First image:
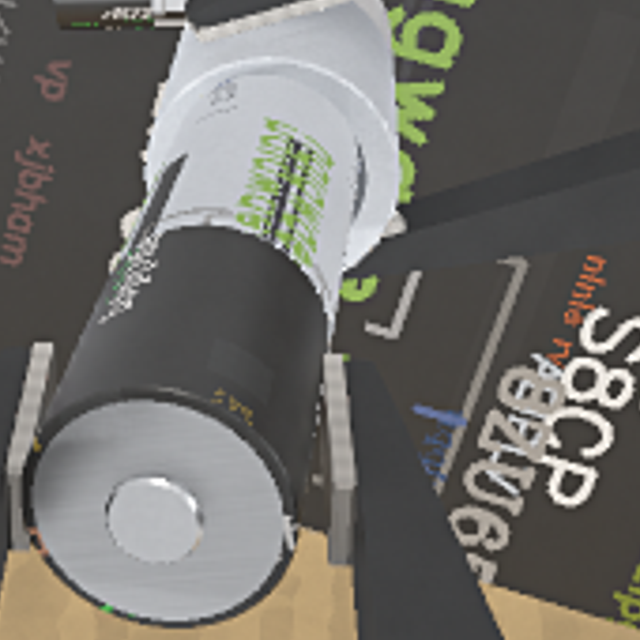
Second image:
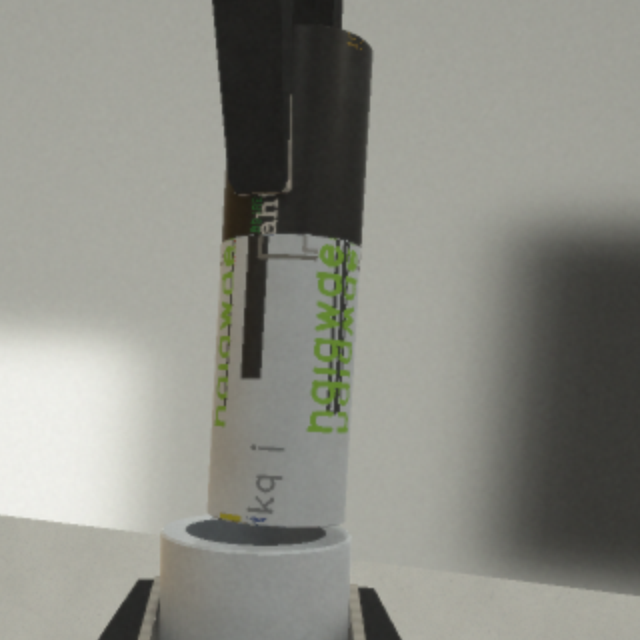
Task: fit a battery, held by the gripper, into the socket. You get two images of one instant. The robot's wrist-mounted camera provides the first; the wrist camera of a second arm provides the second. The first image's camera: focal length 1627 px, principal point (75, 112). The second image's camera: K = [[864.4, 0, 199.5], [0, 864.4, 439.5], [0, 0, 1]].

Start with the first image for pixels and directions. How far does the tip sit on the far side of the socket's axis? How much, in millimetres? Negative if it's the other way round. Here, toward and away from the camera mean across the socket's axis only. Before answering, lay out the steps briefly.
The first image: tip at (265, 161), socket at (271, 178)
The second image: tip at (275, 518), socket at (255, 530)
Let g be the gap along the axis, d the offset away from the first image's camera, and s the offset to the right in the first image
s ≈ -0.9 mm
In the first image it looks -1.8 mm out along the axis: 0.4 g + 0.91 d + 0.01 s = -1.8
In the second image it looks 1.9 mm out along the axis: 0.98 g + 0.07 d - 0.19 s = 1.9
Solving: g = 2.0 mm, d = -2.8 mm
Final answer: -2.8

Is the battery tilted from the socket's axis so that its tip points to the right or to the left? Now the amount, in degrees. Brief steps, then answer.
Tip at (265, 161)
50 mm back along its center line: (197, 379)
If it were straight, that would be at (235, 391)
The difference has a component of 39.3 px to the left
At about 11.84 px/mm, that's 39.3 / 11.84 = 3.3 mm
Its tail end leans asin(3.3 / 50) = 4° that way, so its tip points to the right
Final answer: 4° right

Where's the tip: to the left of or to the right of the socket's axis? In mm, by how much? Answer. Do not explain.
0.9 mm left

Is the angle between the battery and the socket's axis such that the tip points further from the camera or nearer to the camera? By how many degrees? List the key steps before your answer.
Tip at (265, 161)
50 mm back along its center line: (197, 379)
If it were straight, that would be at (235, 391)
The difference has a component of 5.9 px nearer to the camera
At about 10.19 px/mm, that's 5.9 / 10.19 = 0.6 mm
Its tail end leans asin(0.6 / 50) = 1° that way, so its tip points further from the camera
Final answer: 1° further
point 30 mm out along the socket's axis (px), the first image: (256, 301)
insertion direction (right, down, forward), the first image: [0.16, -0.36, 0.92]
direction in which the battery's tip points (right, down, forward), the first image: [0.22, -0.34, 0.91]
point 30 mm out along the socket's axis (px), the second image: (259, 333)
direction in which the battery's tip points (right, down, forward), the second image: [-0.05, 1.00, 0.04]
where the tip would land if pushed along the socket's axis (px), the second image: (274, 531)
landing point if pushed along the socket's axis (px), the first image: (266, 154)

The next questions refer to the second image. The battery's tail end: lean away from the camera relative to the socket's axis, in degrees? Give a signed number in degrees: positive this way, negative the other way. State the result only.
3

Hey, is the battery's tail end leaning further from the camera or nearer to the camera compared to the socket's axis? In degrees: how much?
3° further

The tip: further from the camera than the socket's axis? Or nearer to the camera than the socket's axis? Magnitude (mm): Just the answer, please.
0.1 mm nearer
